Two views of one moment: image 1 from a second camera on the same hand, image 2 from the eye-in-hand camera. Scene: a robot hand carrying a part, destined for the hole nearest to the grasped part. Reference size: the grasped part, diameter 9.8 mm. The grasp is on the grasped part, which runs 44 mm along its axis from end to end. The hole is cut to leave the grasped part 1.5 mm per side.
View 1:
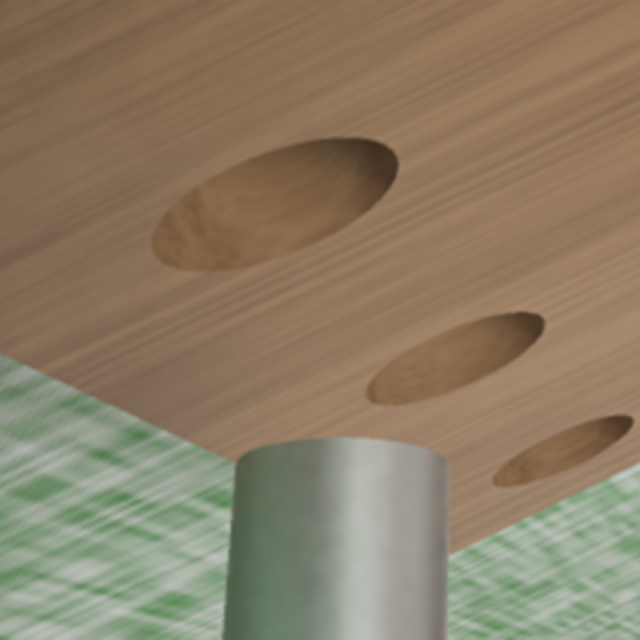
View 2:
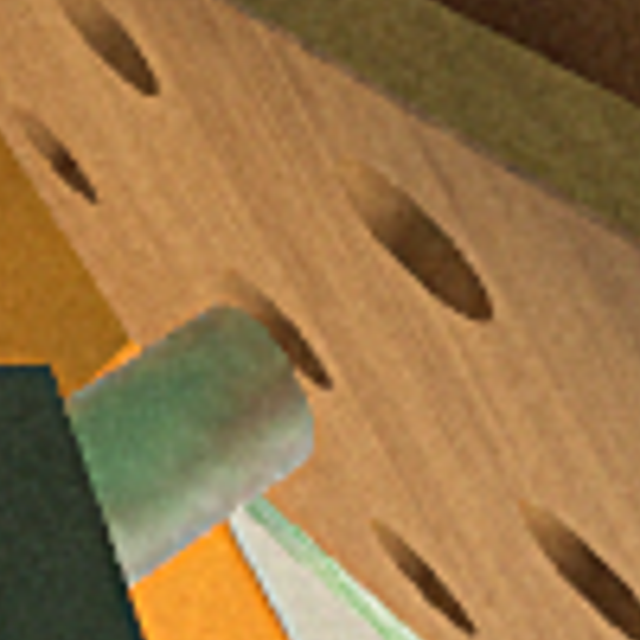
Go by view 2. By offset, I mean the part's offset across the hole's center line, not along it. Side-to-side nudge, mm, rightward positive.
1 mm

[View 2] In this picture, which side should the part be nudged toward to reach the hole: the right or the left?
It should be nudged toward the right.

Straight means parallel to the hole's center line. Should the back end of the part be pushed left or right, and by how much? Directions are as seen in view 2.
Right, 10°

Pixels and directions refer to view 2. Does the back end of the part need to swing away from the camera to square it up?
Yes

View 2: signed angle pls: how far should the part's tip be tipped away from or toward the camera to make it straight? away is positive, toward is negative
-19°

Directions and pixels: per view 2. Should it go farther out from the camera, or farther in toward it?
Farther out from the camera, 1 mm.

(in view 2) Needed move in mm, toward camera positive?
-1 mm

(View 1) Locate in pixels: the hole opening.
[277, 206]

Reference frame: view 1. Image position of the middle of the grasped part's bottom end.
[342, 466]

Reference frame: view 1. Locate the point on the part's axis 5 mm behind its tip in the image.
[337, 583]

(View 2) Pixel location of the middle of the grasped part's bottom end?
[255, 384]

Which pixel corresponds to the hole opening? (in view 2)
[411, 239]

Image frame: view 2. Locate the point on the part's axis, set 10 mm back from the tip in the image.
[122, 474]

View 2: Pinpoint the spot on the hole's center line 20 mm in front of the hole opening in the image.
[178, 484]

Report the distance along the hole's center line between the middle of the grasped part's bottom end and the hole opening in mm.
13 mm

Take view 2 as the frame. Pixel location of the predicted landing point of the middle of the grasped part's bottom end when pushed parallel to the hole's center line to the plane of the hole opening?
[405, 227]

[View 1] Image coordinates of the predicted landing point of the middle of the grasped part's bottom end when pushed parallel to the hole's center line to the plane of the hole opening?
[258, 216]

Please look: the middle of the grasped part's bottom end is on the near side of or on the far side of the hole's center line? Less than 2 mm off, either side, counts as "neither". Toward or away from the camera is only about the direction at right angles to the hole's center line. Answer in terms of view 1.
neither

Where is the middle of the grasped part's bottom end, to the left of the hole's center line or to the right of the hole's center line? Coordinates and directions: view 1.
Left

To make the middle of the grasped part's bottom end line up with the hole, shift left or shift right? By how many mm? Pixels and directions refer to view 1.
Right, 1 mm
